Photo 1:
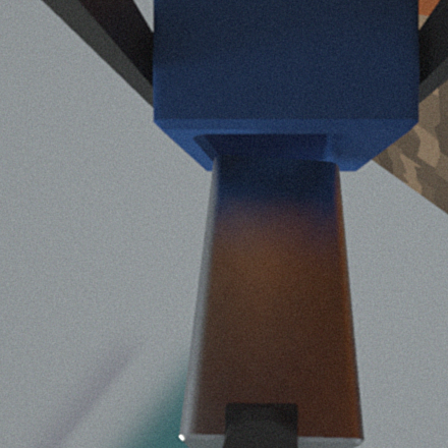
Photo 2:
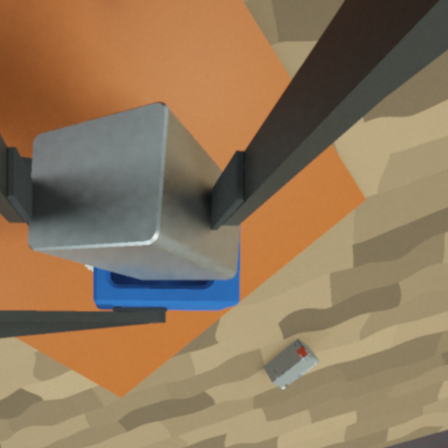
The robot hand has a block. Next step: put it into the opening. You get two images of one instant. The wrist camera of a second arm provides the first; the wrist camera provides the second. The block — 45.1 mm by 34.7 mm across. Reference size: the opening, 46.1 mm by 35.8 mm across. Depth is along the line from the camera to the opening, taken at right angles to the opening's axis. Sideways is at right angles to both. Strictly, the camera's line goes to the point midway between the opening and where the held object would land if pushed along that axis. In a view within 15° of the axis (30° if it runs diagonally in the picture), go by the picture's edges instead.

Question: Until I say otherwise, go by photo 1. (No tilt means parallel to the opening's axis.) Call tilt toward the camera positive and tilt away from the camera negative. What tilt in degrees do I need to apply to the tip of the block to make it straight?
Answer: +33°
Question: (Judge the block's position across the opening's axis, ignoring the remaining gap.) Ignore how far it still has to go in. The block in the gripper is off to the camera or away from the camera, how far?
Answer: Away from the camera, 9.0 mm.
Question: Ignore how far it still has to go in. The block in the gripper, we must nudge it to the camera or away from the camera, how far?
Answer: To the camera, 9.0 mm.
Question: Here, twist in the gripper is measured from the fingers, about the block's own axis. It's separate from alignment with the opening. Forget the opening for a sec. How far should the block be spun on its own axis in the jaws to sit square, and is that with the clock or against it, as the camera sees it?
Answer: 4 degrees against the clock
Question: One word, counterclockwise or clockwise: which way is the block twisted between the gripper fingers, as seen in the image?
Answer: clockwise
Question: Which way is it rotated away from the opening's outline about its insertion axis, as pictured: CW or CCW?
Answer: CW
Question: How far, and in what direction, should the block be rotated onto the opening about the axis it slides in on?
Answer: 4 degrees counterclockwise
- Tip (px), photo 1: [271, 206]
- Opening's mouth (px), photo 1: [273, 154]
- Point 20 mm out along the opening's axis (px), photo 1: [273, 222]
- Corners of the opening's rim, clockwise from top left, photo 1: [198, 135], [349, 135], [325, 166], [222, 166]
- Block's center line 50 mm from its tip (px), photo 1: [268, 367]
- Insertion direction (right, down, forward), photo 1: [0.00, -1.00, 0.00]
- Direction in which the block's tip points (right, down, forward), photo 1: [0.01, -0.84, 0.54]
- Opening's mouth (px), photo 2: [160, 245]
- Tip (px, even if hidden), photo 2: [186, 238]
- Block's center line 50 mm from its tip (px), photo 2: [124, 203]
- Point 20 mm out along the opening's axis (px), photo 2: [166, 233]
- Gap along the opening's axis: 14.7 mm
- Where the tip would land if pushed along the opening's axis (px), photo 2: [180, 247]
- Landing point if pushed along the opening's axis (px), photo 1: [271, 159]
